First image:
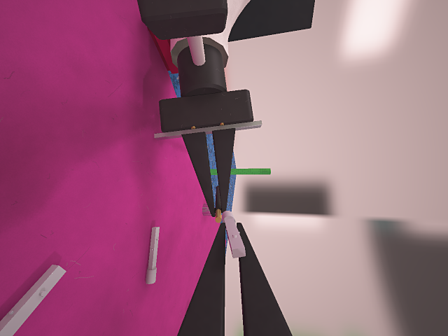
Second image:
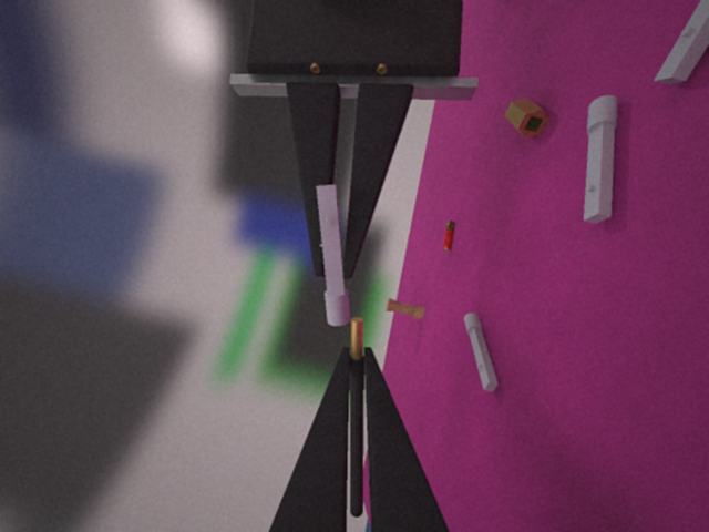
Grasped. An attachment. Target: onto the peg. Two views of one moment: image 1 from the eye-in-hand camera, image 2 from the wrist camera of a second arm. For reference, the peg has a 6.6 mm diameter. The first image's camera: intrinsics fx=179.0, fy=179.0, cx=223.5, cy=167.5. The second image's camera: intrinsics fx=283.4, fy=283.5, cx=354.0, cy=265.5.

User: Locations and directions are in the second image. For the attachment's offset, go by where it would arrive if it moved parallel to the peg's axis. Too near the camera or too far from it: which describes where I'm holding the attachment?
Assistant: Too near the camera.
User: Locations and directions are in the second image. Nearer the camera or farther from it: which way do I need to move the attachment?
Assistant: Farther from it.
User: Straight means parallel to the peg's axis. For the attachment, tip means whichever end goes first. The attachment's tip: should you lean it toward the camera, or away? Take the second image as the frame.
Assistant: toward
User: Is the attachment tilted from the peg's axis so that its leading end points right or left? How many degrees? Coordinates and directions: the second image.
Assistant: Right, 4 degrees
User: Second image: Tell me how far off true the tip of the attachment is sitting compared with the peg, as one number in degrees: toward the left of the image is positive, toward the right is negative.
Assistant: -4°
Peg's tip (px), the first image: (218, 219)
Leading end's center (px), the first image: (227, 216)
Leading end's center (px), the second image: (339, 320)
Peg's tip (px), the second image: (357, 319)
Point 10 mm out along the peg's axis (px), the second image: (357, 302)
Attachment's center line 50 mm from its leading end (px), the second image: (330, 226)
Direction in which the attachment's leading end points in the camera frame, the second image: [0.07, 0.96, 0.27]
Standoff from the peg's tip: 0.07 cm
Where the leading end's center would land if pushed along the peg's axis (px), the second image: (339, 321)
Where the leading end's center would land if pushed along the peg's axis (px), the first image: (227, 215)
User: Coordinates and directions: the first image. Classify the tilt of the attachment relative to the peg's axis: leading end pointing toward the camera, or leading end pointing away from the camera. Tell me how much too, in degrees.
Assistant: Away, 4 degrees
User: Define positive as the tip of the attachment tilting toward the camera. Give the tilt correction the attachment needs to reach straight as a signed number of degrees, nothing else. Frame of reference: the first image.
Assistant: 4
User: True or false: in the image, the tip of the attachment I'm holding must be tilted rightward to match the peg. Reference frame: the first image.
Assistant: True
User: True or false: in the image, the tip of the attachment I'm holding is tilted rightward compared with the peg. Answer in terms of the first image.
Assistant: False
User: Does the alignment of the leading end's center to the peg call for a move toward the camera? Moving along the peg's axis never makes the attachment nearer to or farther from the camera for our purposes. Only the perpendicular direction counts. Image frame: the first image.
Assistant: No
